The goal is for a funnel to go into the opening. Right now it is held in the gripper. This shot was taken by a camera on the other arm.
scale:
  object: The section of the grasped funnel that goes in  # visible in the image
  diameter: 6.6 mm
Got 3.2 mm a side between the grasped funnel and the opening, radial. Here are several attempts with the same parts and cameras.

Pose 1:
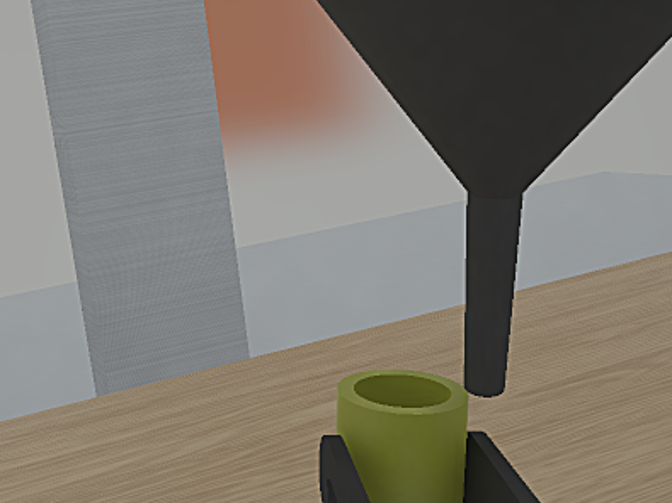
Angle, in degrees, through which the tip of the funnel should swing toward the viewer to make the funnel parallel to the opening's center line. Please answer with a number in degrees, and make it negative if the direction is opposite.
12
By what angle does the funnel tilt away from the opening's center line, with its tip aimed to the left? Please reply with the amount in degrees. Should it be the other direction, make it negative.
-1
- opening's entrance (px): (402,390)
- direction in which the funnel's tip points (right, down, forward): [0.08, 0.91, 0.40]

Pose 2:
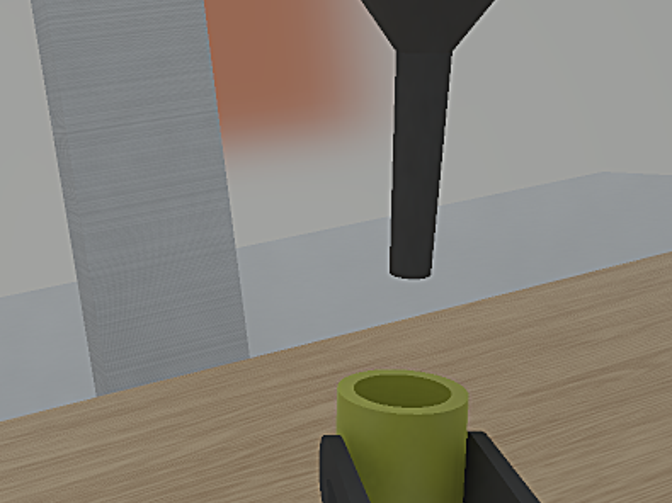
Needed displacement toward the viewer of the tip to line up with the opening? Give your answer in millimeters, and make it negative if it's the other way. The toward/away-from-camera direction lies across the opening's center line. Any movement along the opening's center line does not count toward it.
-2.4
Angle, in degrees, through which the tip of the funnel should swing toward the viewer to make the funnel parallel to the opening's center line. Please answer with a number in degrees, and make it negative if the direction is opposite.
5
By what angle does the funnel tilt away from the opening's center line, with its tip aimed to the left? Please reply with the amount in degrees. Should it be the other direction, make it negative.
1
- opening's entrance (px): (402,390)
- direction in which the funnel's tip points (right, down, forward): [0.02, 0.95, 0.31]

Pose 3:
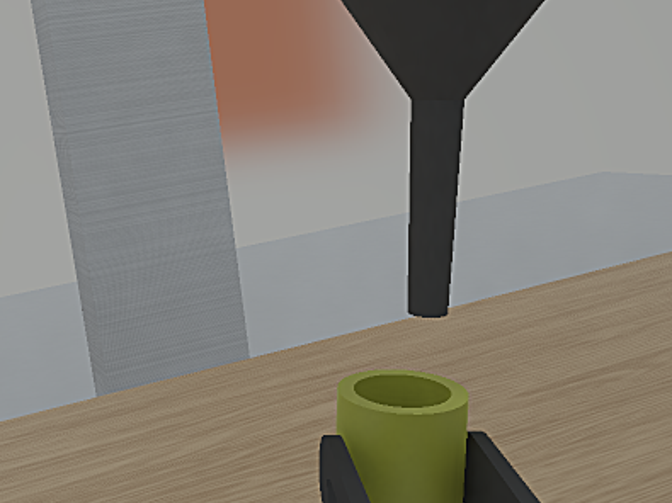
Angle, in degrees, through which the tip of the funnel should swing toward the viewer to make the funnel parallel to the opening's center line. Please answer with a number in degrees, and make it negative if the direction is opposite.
0
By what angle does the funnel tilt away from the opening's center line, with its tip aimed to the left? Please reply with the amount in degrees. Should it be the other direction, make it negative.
0
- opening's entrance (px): (402,390)
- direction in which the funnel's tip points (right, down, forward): [0.01, 0.98, 0.21]

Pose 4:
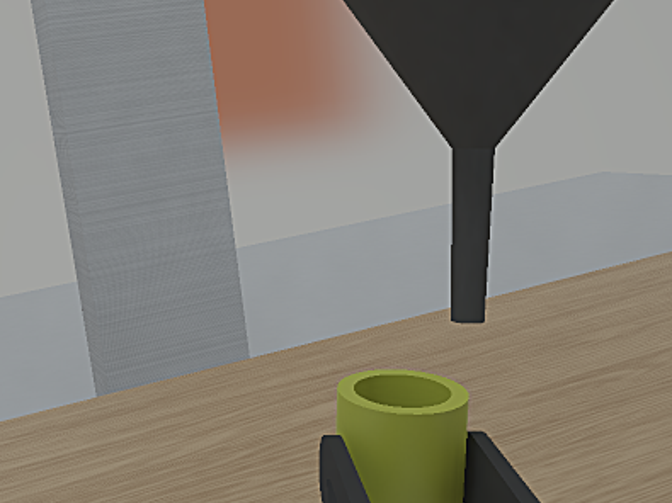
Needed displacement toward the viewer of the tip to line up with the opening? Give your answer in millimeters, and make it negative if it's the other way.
29.5
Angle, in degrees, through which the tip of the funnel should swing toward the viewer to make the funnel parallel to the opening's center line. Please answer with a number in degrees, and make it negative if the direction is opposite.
-6
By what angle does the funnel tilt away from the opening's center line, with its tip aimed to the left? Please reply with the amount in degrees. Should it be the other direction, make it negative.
-1
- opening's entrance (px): (402,390)
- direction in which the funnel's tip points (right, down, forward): [0.00, 0.99, 0.11]

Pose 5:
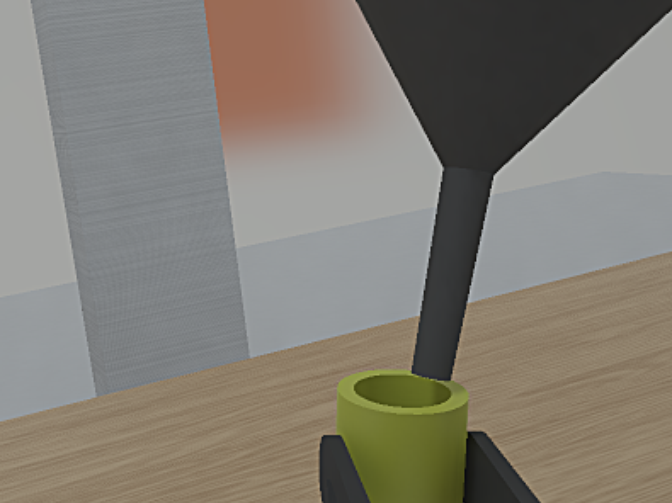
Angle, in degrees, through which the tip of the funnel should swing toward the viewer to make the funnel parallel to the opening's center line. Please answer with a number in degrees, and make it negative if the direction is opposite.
-12
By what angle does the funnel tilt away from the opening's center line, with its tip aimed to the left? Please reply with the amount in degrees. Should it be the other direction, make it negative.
7
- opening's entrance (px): (402,390)
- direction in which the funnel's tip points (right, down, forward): [-0.17, 0.98, 0.05]
